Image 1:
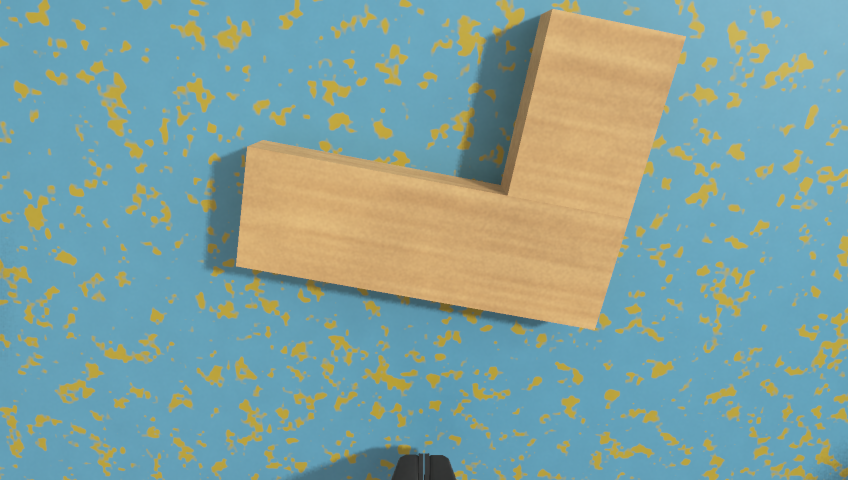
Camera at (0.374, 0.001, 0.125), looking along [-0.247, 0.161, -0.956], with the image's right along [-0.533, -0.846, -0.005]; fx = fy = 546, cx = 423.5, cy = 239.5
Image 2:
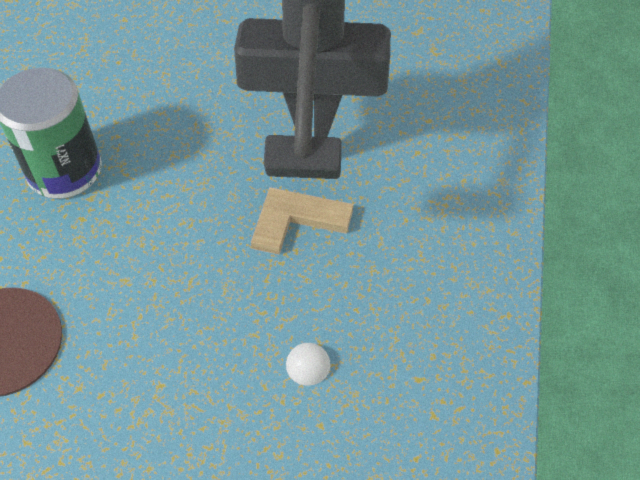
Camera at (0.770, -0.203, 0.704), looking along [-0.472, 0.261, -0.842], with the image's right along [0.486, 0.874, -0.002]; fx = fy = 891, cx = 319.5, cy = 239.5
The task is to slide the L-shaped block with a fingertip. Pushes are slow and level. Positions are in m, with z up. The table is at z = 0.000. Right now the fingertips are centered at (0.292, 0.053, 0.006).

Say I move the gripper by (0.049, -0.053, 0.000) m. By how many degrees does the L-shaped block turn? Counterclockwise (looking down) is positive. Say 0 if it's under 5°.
19

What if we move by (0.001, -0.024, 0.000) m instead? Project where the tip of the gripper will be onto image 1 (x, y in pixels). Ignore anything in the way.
(500, 418)

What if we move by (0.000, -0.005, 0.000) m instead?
(438, 455)
